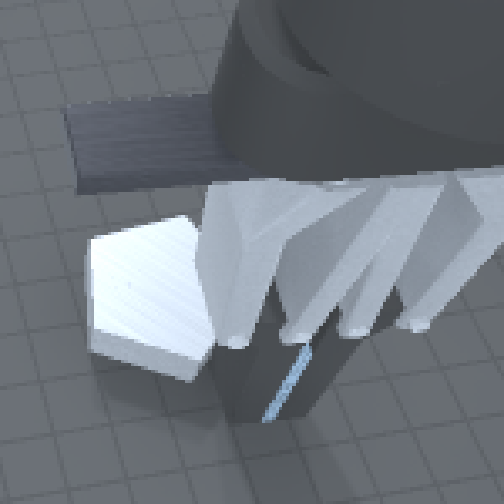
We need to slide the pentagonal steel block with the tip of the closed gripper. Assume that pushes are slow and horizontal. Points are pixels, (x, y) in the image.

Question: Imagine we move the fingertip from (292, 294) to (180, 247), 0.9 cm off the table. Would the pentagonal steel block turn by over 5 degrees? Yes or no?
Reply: Yes
